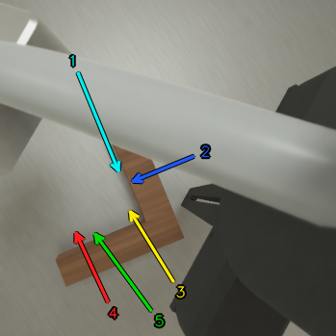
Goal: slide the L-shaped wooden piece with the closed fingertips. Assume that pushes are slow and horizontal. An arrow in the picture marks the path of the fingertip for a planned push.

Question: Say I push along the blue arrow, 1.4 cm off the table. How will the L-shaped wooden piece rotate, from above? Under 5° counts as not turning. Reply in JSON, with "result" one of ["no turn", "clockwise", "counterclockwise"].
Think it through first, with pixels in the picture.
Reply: The push goes from (193, 156) to (133, 181).
In the picture, it goes mostly left.
The center of mass is at (127, 207).
The push's line passes above the center of mass.
Pushing left, above the center of mass, turns it counterclockwise.
Answer: {"result": "counterclockwise"}
